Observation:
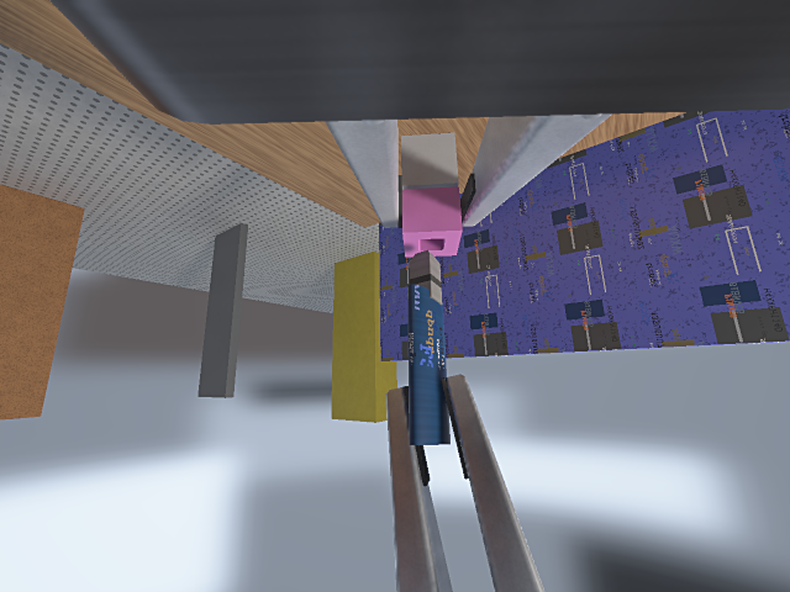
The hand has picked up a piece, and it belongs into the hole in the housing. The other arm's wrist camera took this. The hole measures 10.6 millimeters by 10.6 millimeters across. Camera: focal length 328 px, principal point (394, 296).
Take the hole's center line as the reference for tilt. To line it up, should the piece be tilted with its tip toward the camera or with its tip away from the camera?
Tilt it 6° with its tip toward the camera.
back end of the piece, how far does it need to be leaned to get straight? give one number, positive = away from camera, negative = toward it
+6°
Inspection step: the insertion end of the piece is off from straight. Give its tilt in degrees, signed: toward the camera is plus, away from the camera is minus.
-6°
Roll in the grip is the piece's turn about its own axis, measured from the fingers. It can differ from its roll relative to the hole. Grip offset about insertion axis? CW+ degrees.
-18°
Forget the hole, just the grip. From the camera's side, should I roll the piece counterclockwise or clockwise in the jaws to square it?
clockwise
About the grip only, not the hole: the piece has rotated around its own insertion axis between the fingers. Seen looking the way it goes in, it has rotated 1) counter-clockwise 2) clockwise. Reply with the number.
1
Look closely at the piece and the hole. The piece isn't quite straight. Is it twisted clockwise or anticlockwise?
anticlockwise
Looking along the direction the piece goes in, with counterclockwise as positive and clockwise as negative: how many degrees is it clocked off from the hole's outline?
29°
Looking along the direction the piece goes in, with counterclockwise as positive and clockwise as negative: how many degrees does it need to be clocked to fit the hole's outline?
-29°
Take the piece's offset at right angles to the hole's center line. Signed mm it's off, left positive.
2.9 mm
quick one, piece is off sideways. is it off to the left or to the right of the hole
to the left
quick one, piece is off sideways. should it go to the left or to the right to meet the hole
to the right
